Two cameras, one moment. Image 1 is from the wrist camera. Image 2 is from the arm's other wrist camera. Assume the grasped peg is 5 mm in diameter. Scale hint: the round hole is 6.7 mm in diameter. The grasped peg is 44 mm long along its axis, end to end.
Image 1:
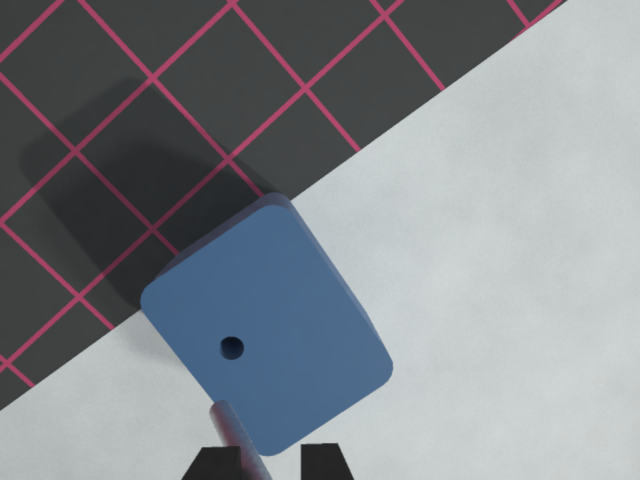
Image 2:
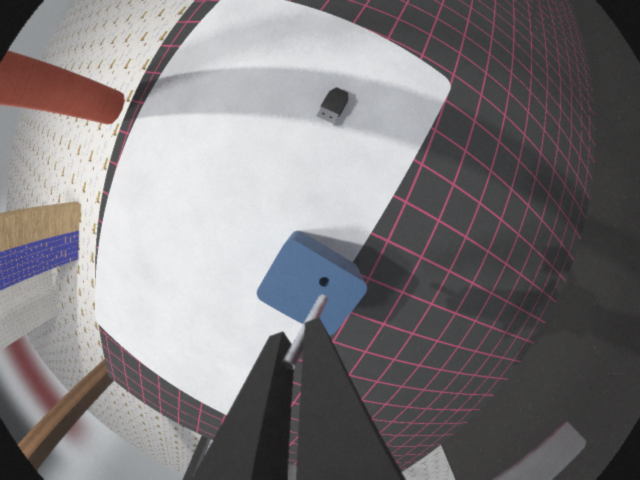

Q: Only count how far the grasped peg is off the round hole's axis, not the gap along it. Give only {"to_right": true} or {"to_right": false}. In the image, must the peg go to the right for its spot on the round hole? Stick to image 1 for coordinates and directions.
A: {"to_right": false}
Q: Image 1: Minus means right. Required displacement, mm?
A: 0.6 mm
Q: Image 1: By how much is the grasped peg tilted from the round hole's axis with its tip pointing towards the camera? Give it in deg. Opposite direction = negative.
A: -6
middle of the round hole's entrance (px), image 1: (231, 348)
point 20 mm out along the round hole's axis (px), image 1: (223, 381)
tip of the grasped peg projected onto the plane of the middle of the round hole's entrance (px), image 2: (322, 278)
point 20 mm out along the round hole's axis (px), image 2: (324, 295)
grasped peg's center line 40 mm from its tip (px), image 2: (292, 357)
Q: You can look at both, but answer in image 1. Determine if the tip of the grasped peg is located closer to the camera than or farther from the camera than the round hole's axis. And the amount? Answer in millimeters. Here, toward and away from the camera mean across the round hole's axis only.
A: farther, 2.6 mm
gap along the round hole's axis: 28.3 mm
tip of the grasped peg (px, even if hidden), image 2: (323, 298)
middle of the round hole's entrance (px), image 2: (324, 281)
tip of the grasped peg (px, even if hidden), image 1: (220, 410)
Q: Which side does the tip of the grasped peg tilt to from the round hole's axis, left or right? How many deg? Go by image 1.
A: left, 18 deg
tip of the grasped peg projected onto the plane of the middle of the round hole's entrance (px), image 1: (231, 357)
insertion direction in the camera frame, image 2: [0.00, -0.19, 0.98]
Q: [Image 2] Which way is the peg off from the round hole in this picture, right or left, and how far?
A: Left, 1.0 mm
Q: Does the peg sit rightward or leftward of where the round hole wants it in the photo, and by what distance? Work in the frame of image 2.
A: Leftward, 1.0 mm
